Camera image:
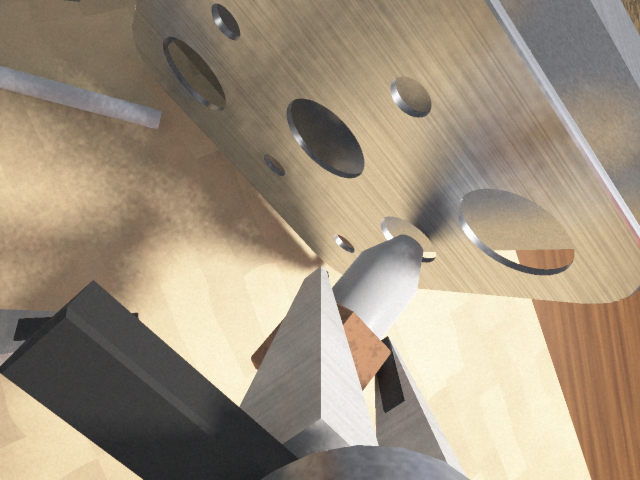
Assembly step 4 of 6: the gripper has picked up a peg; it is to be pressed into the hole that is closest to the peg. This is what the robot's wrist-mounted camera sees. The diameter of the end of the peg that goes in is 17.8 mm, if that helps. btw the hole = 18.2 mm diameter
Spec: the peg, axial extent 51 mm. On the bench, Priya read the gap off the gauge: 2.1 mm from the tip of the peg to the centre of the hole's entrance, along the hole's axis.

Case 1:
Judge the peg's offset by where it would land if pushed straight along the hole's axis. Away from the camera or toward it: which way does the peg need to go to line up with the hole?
away

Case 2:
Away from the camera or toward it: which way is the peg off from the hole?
toward

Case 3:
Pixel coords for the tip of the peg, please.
(410, 244)

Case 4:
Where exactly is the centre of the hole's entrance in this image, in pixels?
(407, 240)

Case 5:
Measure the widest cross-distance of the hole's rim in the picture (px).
66 px

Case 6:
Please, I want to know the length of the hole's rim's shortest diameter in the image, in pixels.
29 px

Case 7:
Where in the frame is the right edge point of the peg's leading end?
(422, 253)

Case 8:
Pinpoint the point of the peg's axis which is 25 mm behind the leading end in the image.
(355, 314)

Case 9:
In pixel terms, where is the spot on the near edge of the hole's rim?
(416, 227)

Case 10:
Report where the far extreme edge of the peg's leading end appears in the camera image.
(406, 249)

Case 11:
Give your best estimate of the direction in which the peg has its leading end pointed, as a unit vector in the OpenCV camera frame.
[0.63, -0.71, 0.32]

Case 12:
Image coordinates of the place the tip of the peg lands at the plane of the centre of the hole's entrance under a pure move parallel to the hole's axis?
(415, 239)

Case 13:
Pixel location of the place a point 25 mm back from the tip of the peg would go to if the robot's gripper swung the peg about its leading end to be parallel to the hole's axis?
(355, 314)
